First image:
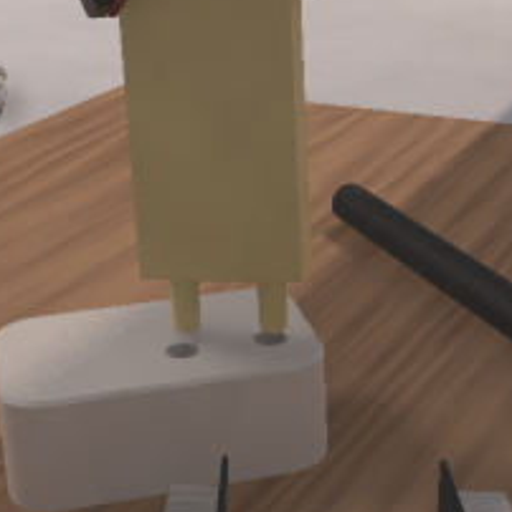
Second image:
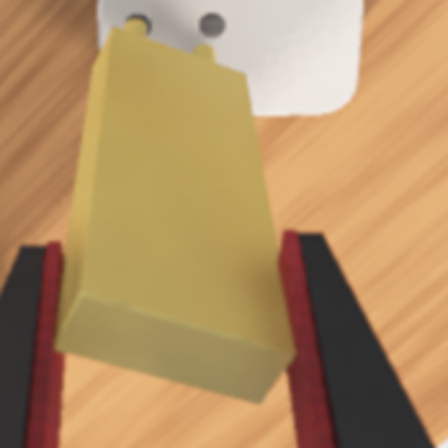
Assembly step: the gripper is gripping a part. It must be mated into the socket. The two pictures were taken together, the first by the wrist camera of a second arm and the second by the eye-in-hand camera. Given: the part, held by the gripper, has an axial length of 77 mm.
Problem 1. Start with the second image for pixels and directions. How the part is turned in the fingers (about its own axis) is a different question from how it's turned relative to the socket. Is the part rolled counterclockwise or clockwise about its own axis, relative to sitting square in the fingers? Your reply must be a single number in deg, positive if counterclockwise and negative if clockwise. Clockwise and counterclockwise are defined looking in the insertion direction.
-24

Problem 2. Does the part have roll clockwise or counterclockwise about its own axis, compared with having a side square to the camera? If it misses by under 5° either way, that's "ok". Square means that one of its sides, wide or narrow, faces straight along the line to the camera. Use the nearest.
clockwise

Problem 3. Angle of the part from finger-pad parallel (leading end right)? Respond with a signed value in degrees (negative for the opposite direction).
1

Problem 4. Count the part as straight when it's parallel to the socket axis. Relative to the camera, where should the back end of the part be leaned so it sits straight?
Toward the camera

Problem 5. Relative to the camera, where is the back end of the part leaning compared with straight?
Away from the camera

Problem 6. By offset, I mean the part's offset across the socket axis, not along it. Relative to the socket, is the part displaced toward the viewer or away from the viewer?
Away from the viewer

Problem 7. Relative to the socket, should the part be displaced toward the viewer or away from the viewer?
Toward the viewer

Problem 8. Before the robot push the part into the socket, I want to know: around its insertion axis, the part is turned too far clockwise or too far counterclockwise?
Too far clockwise

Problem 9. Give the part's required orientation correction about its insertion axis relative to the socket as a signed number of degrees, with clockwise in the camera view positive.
-24°

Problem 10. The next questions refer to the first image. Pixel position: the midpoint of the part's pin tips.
x=230, y=328

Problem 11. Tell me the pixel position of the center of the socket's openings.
x=227, y=343

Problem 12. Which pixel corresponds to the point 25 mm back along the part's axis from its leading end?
x=222, y=203

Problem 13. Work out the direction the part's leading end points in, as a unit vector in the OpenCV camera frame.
[0.04, 0.95, 0.30]

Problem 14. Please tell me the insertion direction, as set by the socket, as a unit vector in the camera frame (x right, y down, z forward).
[0.04, 0.94, 0.35]

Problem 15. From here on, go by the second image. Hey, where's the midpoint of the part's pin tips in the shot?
x=169, y=40

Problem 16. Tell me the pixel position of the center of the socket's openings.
x=174, y=26

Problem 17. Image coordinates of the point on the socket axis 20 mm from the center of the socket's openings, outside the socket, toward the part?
x=176, y=73

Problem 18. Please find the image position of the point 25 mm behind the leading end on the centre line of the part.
x=170, y=108

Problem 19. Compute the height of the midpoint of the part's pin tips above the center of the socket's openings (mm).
1.8

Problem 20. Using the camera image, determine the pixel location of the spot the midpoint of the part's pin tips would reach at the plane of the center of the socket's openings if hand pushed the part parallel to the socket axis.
x=169, y=36

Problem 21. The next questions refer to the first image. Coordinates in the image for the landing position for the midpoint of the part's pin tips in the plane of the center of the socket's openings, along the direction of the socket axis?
x=230, y=337

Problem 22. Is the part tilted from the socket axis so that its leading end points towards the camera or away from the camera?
towards

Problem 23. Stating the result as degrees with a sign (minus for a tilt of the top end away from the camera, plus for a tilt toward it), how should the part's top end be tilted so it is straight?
+3°

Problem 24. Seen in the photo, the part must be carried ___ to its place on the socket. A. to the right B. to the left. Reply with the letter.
B
